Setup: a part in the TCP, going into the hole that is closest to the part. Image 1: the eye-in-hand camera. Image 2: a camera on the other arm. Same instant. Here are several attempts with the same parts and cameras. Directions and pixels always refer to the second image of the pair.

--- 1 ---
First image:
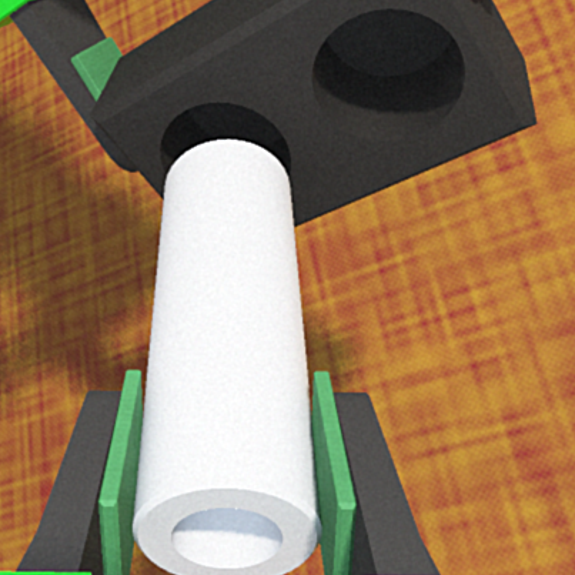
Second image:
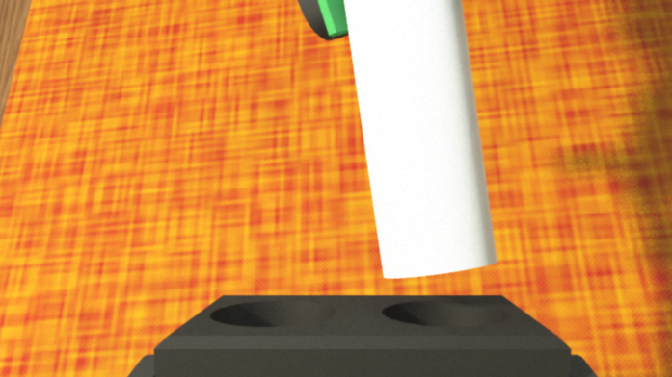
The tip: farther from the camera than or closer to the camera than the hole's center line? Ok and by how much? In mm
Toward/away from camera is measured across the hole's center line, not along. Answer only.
2 mm farther
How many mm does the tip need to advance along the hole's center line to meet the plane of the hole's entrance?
9 mm

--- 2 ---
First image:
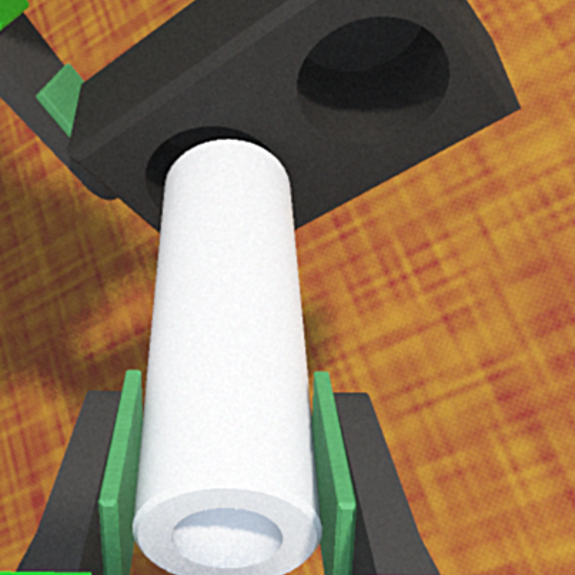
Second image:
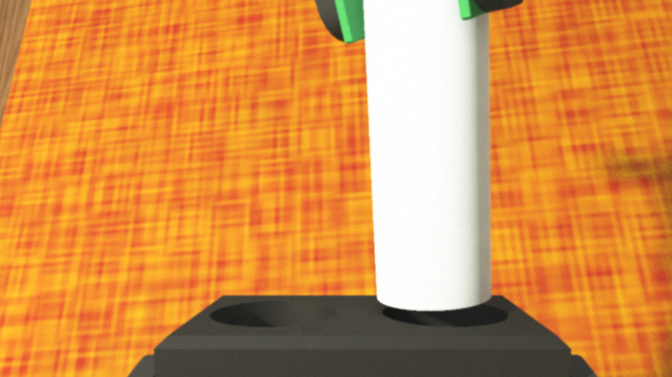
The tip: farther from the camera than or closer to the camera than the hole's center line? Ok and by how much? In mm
2 mm farther
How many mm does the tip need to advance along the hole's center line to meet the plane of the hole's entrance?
4 mm

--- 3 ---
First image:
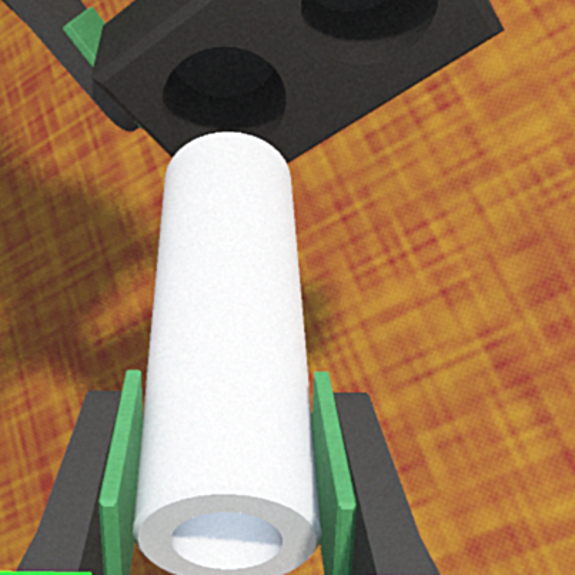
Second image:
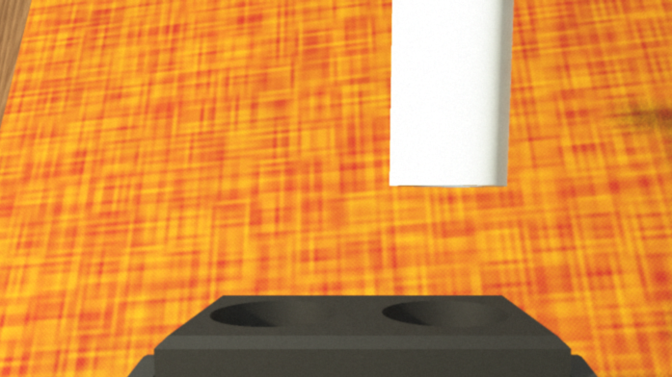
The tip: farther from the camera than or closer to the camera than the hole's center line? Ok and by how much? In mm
2 mm farther
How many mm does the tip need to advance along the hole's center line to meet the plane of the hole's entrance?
28 mm

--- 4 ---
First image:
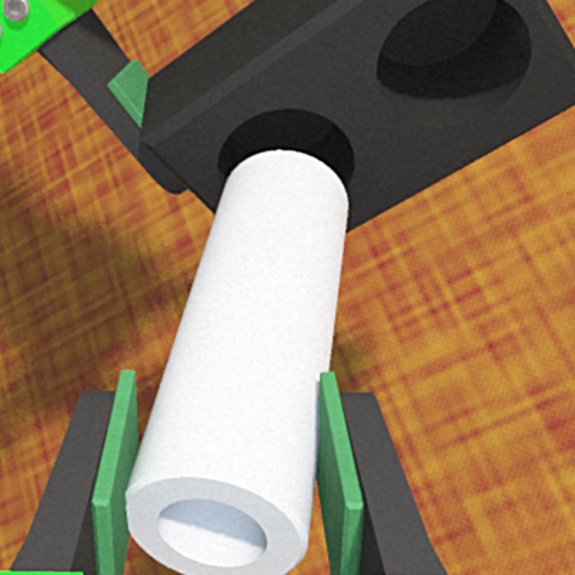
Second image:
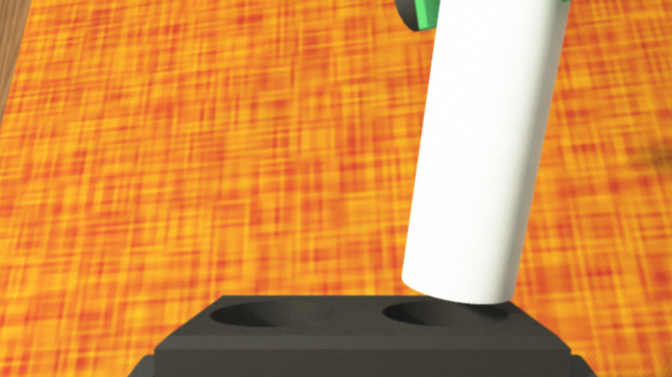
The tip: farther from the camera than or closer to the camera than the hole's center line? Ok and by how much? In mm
4 mm farther
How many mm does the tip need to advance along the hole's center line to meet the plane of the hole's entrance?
6 mm

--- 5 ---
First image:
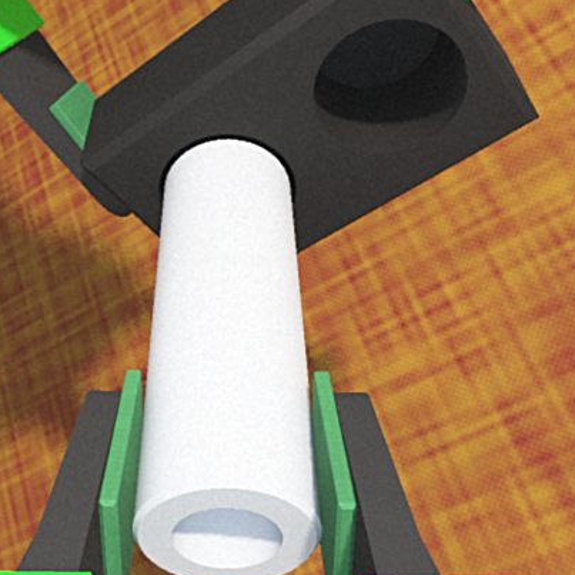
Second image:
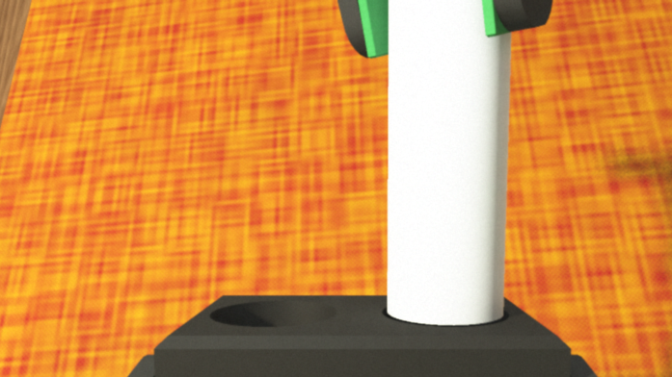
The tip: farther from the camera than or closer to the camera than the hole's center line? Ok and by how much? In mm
0 mm
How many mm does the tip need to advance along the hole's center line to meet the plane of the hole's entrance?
0 mm
